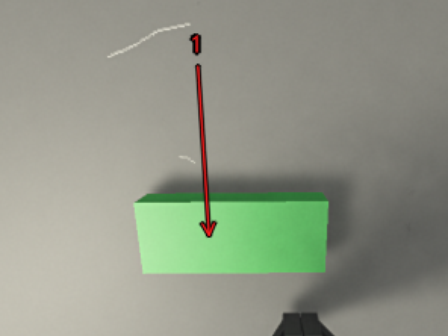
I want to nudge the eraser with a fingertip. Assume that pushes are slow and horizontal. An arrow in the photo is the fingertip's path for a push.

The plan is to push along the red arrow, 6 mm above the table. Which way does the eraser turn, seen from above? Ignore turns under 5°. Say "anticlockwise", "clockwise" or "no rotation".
anticlockwise
